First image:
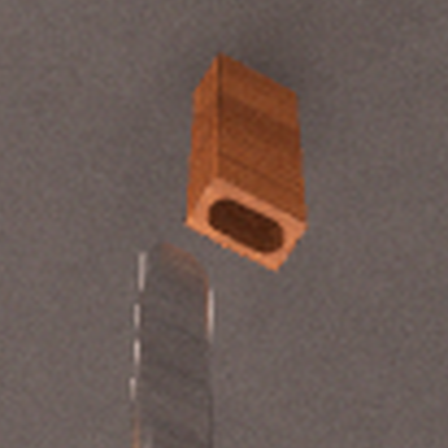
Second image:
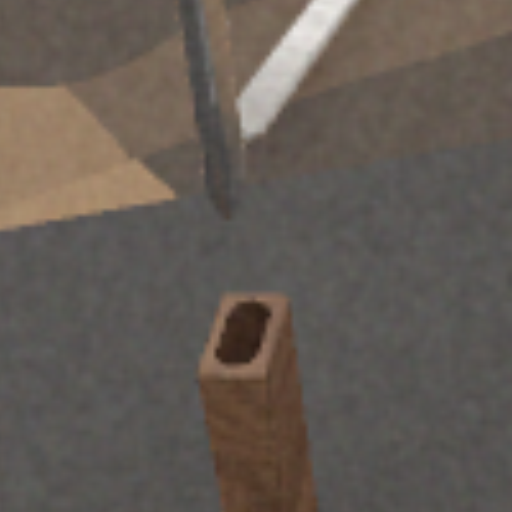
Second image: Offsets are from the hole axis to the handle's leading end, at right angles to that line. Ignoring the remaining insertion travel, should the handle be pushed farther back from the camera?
No.
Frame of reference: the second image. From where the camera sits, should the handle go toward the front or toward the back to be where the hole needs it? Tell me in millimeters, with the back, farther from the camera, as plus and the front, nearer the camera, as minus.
-9 mm
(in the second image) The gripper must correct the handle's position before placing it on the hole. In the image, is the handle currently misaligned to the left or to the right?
To the right
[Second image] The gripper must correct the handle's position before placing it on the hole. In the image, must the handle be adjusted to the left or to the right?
To the left
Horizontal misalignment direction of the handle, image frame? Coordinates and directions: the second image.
right
